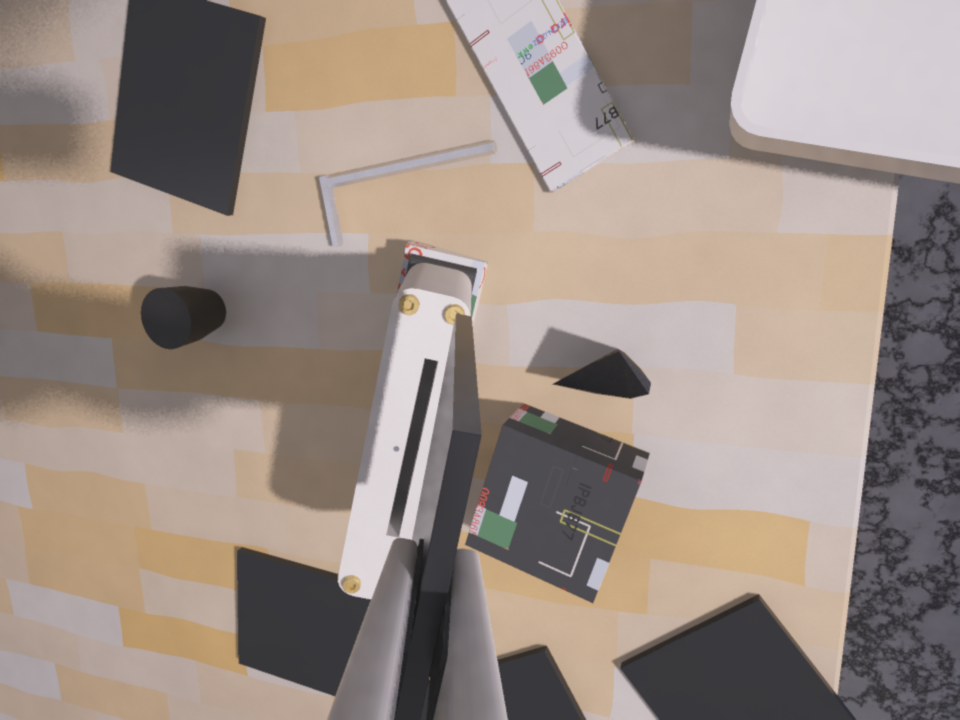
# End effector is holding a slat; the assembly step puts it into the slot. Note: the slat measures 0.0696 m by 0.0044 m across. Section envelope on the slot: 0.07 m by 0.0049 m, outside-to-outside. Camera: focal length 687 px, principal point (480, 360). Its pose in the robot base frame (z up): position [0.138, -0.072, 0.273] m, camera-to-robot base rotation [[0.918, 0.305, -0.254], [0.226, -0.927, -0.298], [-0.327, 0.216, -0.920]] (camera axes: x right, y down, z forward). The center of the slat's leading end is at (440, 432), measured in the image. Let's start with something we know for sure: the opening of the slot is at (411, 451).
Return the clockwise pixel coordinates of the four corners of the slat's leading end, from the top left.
(455, 313), (471, 316), (426, 541), (411, 539)
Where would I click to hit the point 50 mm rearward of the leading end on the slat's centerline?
(434, 518)
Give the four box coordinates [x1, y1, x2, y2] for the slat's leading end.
[411, 313, 471, 541]
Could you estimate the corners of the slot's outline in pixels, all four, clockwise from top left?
(424, 357), (438, 360), (399, 537), (385, 535)
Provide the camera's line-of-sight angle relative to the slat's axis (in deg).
22°
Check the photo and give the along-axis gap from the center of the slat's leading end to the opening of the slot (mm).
41 mm
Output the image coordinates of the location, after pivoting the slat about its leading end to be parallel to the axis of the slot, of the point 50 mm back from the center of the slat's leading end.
(428, 527)
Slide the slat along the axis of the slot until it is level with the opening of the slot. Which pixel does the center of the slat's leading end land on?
(446, 383)
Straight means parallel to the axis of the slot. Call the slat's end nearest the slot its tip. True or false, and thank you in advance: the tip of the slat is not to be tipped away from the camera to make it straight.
True
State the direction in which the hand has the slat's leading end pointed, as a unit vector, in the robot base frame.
[-0.35, -0.05, -0.93]
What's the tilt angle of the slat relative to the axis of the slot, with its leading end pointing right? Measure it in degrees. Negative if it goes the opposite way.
-1
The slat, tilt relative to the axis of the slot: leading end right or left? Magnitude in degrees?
left, 1°
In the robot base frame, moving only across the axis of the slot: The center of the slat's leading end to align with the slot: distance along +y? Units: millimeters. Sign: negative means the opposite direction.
-28
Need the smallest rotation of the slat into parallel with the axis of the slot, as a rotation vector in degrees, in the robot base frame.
[3, -1, -1]
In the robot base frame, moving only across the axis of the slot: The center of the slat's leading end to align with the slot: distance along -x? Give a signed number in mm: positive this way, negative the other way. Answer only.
6
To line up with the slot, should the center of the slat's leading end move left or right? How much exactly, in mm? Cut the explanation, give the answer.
left, 8 mm
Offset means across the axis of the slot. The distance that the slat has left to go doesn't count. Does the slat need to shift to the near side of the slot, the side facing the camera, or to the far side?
far
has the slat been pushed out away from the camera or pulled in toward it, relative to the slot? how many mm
pulled in toward the camera, 27 mm
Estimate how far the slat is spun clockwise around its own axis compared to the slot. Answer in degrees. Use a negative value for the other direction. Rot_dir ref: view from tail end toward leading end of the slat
-2
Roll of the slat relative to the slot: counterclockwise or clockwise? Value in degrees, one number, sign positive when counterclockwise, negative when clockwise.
2
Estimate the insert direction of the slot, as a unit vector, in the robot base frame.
[-0.34, 0.00, -0.94]
